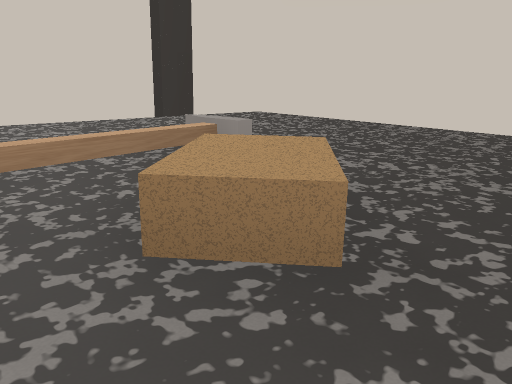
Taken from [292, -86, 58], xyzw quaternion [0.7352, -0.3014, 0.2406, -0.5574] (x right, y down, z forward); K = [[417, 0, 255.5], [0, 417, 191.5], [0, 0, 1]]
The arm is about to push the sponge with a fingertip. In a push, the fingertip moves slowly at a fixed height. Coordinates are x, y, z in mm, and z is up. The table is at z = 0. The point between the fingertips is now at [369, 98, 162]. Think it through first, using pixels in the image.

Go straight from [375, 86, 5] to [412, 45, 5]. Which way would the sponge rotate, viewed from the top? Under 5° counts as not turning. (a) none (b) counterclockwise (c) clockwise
Center of mass: [255, 182]
Path: [110, 198] to [234, 202]
The line of the push goes through the center of mass.
That leaves almost no lever to turn it.
Answer: a
